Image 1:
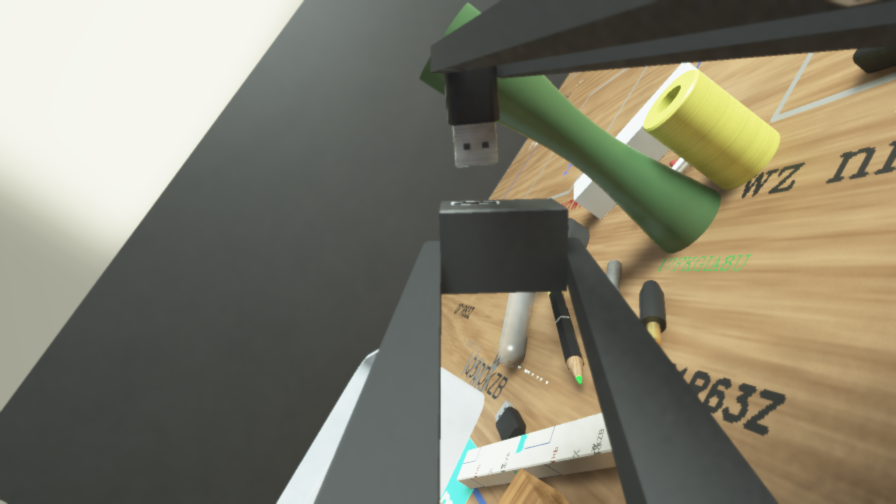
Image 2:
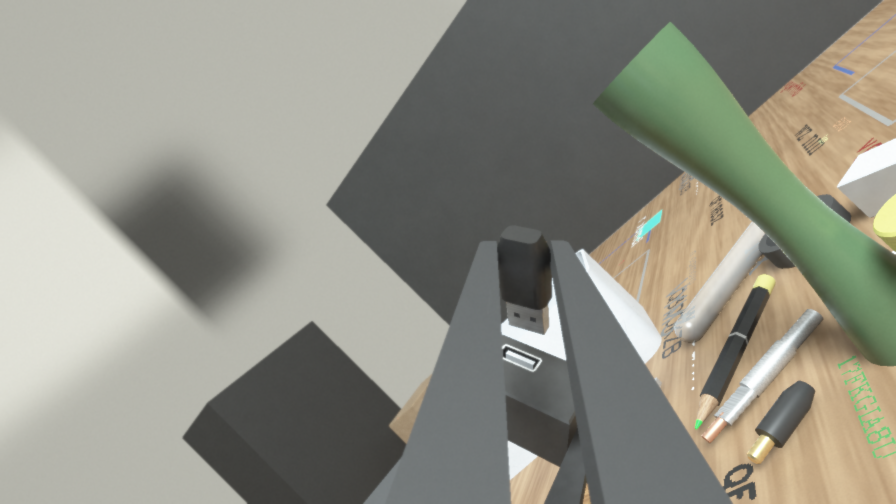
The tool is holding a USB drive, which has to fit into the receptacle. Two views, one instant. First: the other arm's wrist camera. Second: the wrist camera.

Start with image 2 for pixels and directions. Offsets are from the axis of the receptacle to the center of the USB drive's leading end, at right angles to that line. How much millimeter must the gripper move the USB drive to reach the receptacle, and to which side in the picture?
2.9 mm to the left

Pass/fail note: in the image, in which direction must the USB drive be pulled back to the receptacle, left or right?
Left

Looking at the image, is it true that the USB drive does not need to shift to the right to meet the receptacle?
Yes

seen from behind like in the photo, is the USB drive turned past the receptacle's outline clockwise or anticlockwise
anticlockwise

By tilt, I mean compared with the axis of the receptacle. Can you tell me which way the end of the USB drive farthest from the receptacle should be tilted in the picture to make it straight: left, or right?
Right

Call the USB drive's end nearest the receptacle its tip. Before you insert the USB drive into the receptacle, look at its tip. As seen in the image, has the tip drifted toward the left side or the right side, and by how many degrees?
The right side, 4 degrees

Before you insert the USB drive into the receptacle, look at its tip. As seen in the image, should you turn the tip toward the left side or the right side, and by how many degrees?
The left side, 4 degrees

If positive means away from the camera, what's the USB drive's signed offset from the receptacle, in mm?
+3.7 mm

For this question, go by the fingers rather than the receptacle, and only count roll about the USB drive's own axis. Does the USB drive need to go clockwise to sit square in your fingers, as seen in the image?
No

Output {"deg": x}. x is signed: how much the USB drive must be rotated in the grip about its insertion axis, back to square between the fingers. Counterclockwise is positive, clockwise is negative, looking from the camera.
{"deg": 28}
